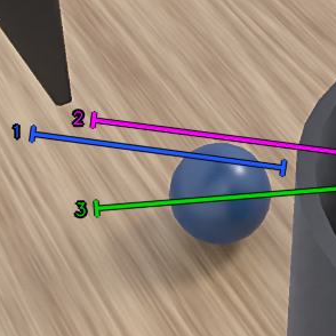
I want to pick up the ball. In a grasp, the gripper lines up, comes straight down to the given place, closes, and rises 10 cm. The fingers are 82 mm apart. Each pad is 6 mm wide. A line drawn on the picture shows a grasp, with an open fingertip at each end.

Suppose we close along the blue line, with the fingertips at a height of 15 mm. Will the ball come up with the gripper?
No
